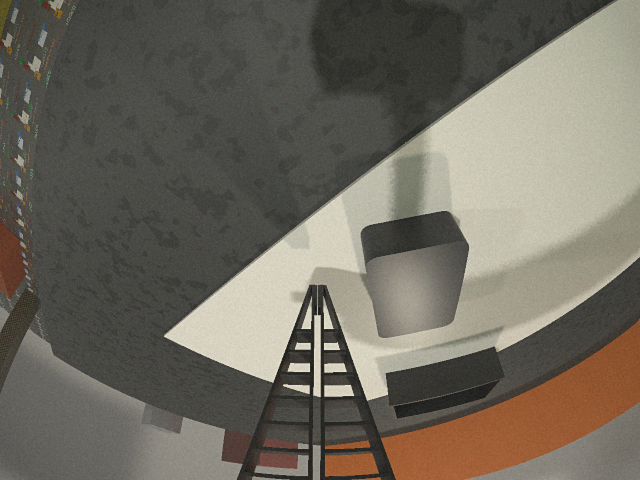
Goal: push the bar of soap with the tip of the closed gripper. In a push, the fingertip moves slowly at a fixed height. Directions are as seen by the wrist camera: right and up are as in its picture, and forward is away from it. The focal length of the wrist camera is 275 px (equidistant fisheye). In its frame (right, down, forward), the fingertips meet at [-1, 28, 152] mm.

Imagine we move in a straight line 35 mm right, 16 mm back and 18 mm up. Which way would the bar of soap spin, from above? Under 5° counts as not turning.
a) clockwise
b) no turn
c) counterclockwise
a
